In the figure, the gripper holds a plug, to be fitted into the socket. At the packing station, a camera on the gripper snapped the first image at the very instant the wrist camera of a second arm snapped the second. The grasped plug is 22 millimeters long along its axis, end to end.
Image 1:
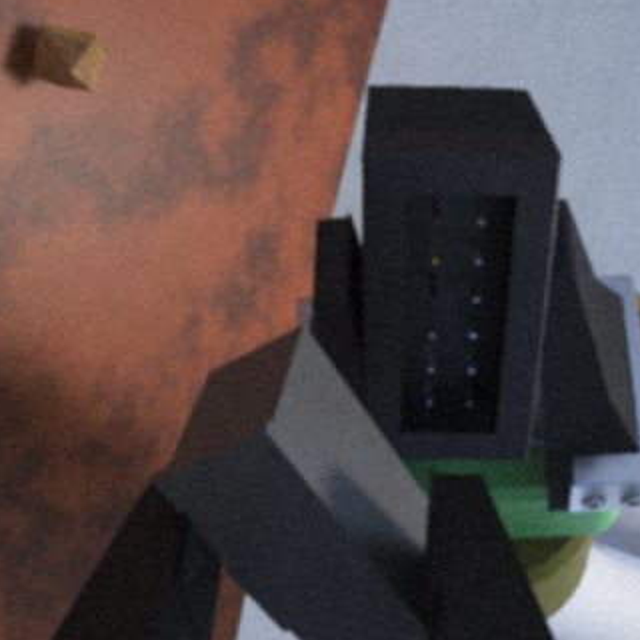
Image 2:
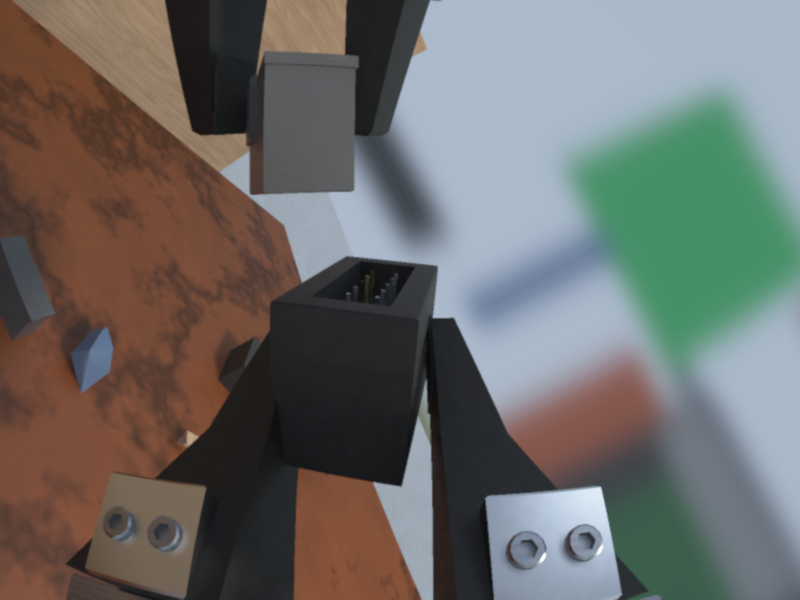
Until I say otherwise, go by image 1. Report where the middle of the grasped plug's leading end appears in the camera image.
(339,459)

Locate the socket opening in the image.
(454,323)

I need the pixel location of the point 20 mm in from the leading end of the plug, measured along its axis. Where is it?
(318,568)

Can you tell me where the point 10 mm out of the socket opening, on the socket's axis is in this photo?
(459,361)

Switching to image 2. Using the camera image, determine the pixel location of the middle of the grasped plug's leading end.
(291,193)

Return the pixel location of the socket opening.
(372,278)

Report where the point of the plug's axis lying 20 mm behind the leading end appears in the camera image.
(292,94)

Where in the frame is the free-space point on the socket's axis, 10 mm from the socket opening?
(375,233)

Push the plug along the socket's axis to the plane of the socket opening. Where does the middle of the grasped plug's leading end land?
(288,281)

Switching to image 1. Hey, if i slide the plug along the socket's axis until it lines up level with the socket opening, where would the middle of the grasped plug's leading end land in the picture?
(345,383)

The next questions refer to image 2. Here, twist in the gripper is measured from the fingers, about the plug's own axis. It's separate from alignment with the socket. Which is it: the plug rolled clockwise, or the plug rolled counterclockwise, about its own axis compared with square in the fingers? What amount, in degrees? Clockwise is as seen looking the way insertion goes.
counterclockwise, 31 degrees

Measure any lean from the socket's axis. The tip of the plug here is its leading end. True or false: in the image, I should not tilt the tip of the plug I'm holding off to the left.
False

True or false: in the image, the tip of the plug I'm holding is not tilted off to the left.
True

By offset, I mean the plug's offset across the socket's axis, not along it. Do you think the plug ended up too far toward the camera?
Yes

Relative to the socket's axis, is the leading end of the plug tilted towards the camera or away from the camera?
towards

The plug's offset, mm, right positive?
-17.9 mm

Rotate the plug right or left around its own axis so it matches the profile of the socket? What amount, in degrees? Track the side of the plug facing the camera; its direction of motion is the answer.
left, 31 degrees

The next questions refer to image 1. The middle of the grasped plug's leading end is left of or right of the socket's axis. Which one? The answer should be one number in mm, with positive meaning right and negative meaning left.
-15.9

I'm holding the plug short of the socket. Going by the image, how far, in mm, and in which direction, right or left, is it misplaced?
15.9 mm, left
